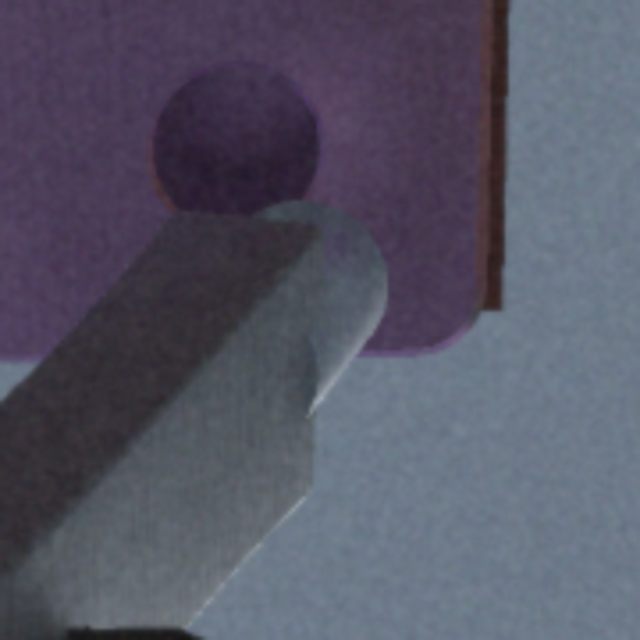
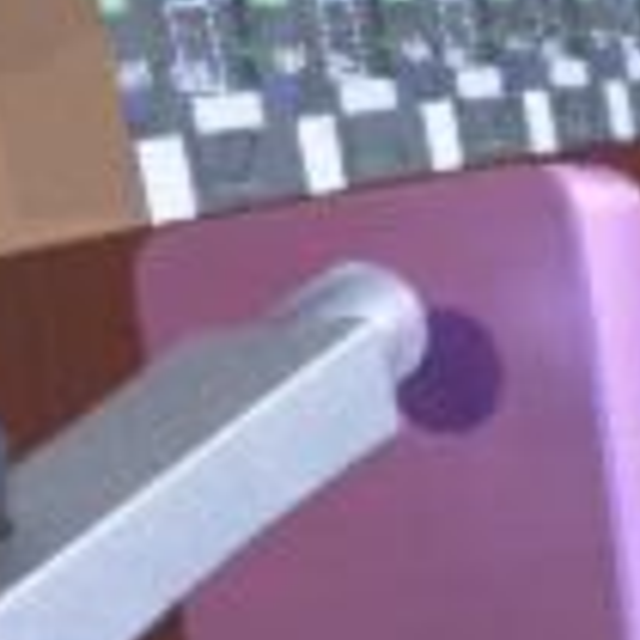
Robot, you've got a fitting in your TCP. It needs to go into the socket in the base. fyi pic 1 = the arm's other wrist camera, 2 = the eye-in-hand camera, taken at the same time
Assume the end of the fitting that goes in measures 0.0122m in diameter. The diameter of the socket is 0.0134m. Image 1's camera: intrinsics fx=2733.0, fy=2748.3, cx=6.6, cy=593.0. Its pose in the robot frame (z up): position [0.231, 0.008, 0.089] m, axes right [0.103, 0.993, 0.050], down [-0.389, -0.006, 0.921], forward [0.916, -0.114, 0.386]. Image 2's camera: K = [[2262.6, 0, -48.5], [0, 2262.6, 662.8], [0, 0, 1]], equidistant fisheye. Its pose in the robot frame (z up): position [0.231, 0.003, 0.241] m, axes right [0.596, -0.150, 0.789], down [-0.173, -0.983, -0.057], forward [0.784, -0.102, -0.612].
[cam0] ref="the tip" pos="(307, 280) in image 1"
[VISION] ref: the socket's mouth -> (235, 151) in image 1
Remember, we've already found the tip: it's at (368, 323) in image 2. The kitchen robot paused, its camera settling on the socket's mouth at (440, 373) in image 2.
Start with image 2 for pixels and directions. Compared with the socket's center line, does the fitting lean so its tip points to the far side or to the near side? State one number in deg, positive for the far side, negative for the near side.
0
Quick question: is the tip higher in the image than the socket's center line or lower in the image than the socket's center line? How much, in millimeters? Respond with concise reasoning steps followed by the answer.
Tip at (368, 323), socket at (440, 373)
Gap along the axis ≈ 23.2 mm
Pushed straight in, it lands at (466, 313)
Its miss has a component of 56.1 px toward the top of the picture
Scale that way ≈ 9.63 px/mm
Offset = 56.1 / 9.63 = 5.8 mm
So: 5.8 mm higher
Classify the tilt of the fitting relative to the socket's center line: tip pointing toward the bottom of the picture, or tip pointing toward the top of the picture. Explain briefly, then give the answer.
Tip at (368, 323)
50 mm back along its center line: (114, 514)
If it were straight, that would be at (76, 353)
The difference has a component of 164.7 px toward the bottom of the picture
At about 13.12 px/mm, that's 164.7 / 13.12 = 12.6 mm
Its rear end leans asin(12.6 / 50) = 15° that way, so its tip points toward the top of the picture
So: up
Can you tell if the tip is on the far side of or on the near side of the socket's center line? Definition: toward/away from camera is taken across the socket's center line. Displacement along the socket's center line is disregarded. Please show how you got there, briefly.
Image 2: tip at (368, 323), socket at (440, 373)
Image 1: tip at (307, 280), socket at (235, 151)
Let g be the gap along the axis, d the offset away from image 2's camera, and s the offset downward in image 2
s ≈ -5.8 mm
In image 2 it looks 6.1 mm out along the axis: 0.42 g + 0.91 d + 0.03 s = 6.1
In image 1 it looks 8.6 mm out along the axis: 0.24 g - 0.97 d + 0.11 s = 8.6
Solving: g = 23.2 mm, d = -3.8 mm
So: near side
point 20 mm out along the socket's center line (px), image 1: (228, 217)
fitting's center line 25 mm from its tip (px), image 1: (210, 389)
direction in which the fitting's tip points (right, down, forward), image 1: [0.35, -0.38, 0.86]
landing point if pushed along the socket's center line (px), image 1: (308, 197)
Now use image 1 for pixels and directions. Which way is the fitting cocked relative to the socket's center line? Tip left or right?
right
